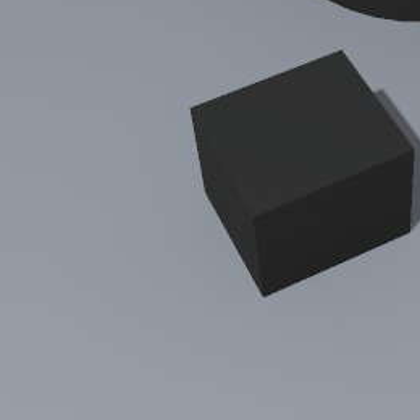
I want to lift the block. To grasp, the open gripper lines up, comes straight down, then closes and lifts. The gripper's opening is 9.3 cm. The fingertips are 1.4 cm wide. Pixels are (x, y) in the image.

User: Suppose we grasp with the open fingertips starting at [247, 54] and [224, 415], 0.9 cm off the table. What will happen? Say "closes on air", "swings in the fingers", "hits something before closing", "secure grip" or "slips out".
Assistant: secure grip
